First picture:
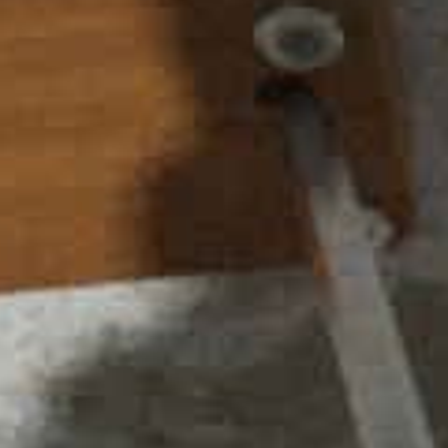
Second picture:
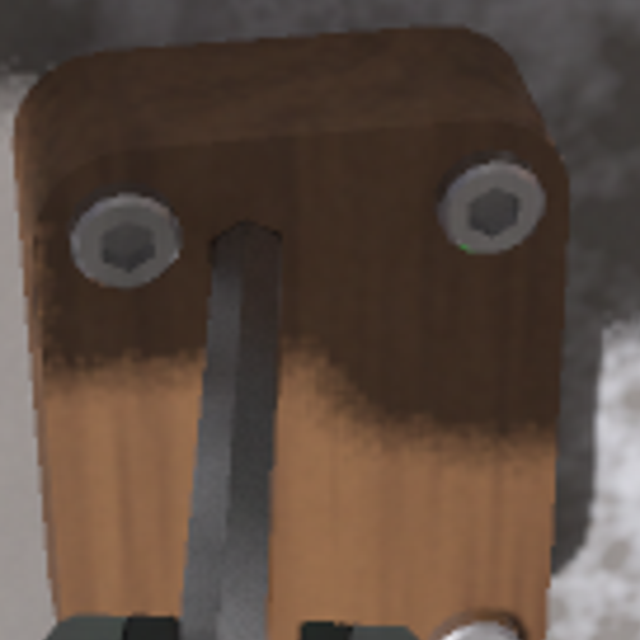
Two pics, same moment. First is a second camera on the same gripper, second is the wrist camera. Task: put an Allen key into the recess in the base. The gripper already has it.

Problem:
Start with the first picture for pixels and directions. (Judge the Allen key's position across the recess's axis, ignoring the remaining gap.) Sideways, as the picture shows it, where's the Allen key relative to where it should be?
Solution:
Too far right

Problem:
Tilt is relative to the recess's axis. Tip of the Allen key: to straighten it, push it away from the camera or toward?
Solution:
Toward

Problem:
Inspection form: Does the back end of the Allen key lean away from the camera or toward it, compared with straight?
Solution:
The back end leans 13° toward the camera.

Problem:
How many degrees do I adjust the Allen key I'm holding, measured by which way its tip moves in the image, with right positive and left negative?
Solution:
10°

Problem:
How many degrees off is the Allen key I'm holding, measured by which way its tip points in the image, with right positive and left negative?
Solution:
-10°
